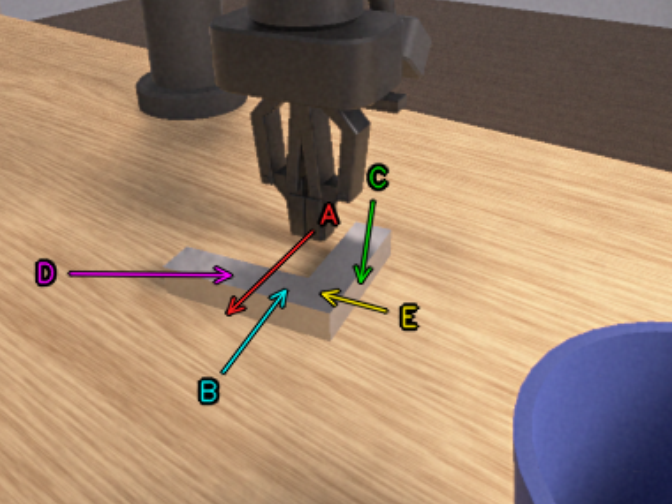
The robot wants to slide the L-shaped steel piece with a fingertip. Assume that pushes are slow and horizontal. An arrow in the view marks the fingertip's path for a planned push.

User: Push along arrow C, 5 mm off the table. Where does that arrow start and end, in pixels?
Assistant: From (373, 201) to (360, 281)

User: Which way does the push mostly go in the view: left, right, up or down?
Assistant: down

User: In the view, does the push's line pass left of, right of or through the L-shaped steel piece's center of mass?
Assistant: Right of it

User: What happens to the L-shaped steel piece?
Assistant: It slides, and turns clockwise by about 25° (seen from above).
